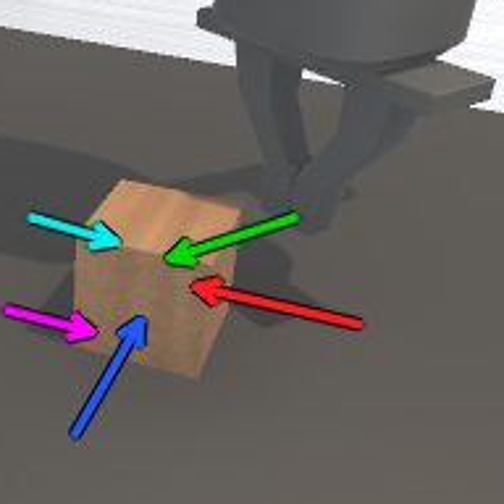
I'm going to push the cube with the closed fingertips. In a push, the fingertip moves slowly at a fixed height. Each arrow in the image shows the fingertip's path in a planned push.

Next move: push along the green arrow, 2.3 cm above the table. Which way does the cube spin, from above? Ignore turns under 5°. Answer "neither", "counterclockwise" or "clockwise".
clockwise
